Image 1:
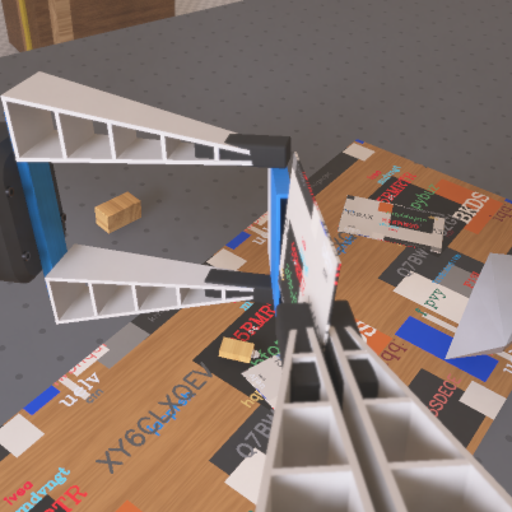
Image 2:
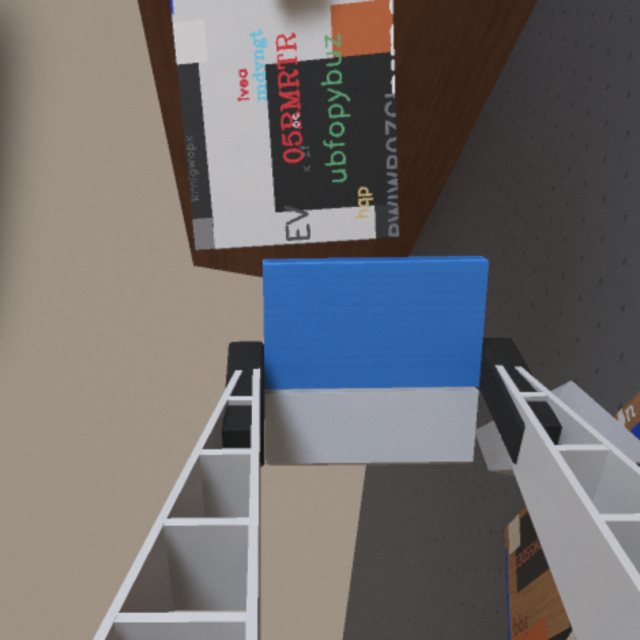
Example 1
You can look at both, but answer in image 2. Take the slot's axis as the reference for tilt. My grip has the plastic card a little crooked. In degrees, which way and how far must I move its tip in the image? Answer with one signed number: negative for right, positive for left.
4°

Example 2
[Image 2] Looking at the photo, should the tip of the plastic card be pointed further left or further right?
It should be pointed further left.

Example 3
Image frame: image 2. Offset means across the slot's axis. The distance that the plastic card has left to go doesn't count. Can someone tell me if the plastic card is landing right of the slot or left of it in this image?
It's landing left of it.

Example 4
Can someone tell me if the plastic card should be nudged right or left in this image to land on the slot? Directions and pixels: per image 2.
It should be nudged right.

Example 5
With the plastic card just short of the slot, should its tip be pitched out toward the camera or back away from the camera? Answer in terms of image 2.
Back away from the camera

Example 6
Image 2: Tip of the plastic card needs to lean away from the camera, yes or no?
Yes

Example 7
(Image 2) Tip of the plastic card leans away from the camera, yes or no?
No
